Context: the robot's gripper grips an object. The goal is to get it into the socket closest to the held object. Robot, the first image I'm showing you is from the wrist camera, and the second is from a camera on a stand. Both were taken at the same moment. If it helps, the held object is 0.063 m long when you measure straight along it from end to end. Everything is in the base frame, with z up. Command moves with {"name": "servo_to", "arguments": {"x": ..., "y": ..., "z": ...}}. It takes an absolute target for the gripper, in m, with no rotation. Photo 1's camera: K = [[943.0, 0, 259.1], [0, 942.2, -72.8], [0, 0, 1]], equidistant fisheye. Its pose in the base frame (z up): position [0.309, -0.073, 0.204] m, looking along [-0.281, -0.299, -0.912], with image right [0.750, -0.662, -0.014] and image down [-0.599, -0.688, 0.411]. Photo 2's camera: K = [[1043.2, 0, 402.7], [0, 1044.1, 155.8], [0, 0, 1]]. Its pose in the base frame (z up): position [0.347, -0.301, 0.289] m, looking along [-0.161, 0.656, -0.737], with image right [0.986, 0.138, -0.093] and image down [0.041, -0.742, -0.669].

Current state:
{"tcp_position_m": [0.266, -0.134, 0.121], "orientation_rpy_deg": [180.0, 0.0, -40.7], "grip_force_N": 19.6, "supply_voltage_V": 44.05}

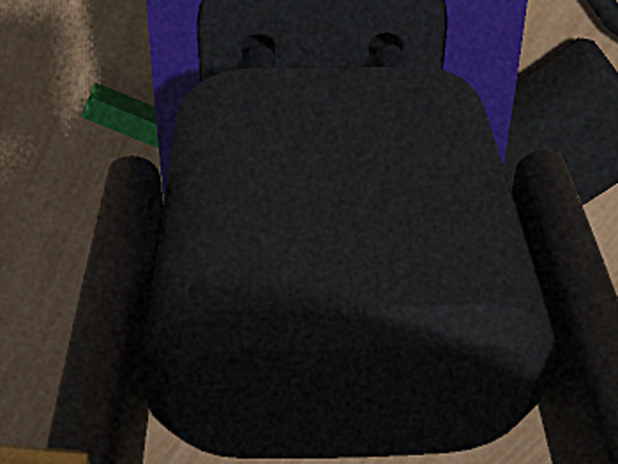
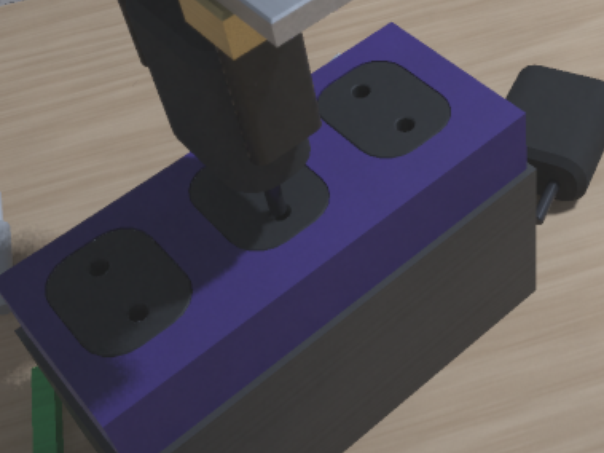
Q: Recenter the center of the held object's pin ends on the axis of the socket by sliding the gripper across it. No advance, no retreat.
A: {"name": "servo_to", "arguments": {"x": 0.266, "y": -0.134, "z": 0.121}}
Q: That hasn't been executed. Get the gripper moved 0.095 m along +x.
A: {"name": "servo_to", "arguments": {"x": 0.361, "y": -0.134, "z": 0.121}}
